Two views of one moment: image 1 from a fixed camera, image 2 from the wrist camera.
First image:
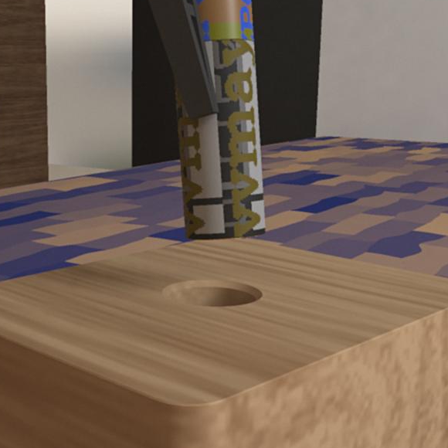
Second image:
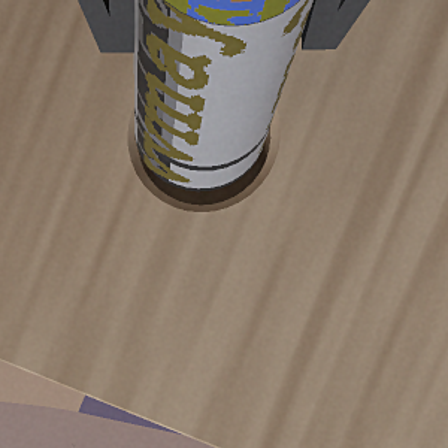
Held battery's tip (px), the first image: x=225, y=236
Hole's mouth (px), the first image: x=212, y=292
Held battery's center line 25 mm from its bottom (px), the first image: x=219, y=141
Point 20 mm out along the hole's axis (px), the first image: x=213, y=219
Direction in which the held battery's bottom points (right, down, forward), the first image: [0.08, 0.99, 0.09]
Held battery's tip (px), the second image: x=199, y=128
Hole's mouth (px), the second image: x=203, y=135
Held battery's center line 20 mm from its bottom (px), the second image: x=210, y=67
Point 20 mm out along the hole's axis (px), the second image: x=201, y=98
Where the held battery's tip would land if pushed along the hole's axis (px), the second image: x=201, y=155
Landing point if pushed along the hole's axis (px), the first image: x=223, y=294
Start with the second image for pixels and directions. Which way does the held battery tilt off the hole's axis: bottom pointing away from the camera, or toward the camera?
Toward
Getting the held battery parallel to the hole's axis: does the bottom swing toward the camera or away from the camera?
Away
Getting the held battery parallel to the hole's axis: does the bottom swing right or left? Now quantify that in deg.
6 degrees right
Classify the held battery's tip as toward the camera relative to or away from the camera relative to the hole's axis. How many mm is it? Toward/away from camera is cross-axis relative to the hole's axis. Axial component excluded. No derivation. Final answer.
3.4 mm toward
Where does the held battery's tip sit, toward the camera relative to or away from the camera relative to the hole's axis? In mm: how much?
3.4 mm toward
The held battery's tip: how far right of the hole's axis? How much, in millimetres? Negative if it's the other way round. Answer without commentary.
-0.5
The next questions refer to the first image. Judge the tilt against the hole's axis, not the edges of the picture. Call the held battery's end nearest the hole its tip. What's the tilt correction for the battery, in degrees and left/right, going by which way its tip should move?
5° left
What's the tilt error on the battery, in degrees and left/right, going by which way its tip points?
5° right
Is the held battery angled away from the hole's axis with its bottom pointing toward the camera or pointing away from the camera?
Toward
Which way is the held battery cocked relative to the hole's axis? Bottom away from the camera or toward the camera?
Toward
